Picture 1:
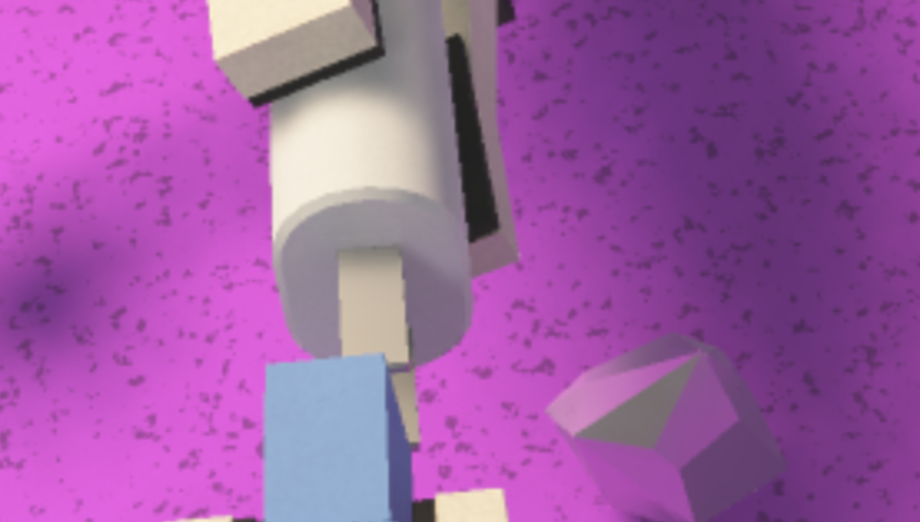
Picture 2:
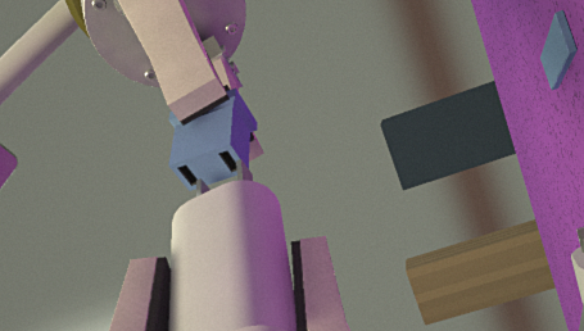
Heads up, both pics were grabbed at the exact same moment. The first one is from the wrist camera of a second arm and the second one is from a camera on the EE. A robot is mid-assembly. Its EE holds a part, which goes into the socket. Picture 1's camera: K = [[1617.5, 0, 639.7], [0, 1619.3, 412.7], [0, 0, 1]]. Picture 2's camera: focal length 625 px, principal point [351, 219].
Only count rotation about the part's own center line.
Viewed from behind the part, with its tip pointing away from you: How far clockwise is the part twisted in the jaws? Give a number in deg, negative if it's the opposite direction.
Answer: -21
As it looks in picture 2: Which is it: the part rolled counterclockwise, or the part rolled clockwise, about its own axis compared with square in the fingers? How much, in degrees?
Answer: counterclockwise, 21 deg
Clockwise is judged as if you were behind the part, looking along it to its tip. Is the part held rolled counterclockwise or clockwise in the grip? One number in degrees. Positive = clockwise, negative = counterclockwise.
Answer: -21
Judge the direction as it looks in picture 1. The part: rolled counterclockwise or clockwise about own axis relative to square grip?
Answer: clockwise
